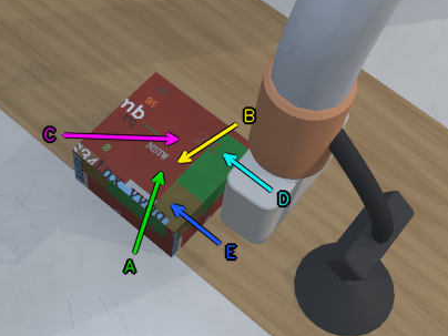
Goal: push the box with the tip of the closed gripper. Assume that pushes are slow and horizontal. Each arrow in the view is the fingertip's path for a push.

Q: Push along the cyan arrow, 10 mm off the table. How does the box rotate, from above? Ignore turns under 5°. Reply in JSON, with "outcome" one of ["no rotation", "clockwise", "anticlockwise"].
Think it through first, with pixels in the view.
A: The push goes from (270, 190) to (225, 155).
In the view, it goes mostly left.
The center of mass is at (163, 163). Projected to the push's height, it's at (163, 171).
The push's line passes above the center of mass.
Pushing left, above the center of mass, turns it counterclockwise.
Answer: {"outcome": "anticlockwise"}
